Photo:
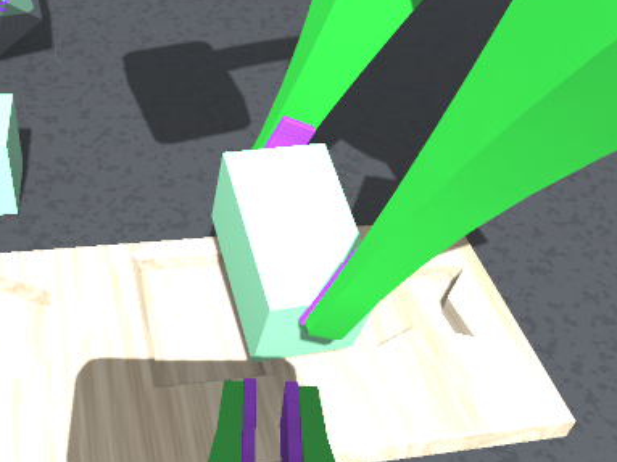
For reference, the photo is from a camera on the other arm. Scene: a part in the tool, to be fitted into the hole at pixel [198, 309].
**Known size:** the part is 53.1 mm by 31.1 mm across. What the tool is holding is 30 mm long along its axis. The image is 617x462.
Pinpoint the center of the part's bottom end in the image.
(279, 279)
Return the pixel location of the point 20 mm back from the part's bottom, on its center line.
(292, 242)
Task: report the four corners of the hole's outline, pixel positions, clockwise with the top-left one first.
(137, 255), (231, 248), (266, 370), (159, 381)
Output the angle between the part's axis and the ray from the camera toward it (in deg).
34
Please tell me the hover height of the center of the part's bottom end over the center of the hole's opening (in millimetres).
11.9
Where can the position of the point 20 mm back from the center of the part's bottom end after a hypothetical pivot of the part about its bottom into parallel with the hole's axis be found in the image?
(287, 230)
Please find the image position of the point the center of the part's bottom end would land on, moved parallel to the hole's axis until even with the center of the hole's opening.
(274, 306)
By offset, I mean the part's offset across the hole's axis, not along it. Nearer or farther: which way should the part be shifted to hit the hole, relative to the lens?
Nearer
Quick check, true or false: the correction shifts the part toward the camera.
True
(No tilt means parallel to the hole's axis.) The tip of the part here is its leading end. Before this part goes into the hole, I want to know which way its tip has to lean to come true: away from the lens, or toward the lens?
Toward the lens
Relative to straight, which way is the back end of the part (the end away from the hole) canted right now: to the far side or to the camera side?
Camera side
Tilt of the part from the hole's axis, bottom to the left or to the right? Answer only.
left
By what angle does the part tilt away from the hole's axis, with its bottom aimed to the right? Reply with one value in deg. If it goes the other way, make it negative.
-4
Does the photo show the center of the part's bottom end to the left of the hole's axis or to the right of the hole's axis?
right
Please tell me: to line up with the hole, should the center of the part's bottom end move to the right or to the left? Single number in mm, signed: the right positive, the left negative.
-24.0
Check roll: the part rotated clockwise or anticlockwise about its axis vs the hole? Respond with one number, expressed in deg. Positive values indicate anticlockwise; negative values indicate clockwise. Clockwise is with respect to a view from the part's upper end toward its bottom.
3
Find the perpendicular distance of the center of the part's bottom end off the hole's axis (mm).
24.7
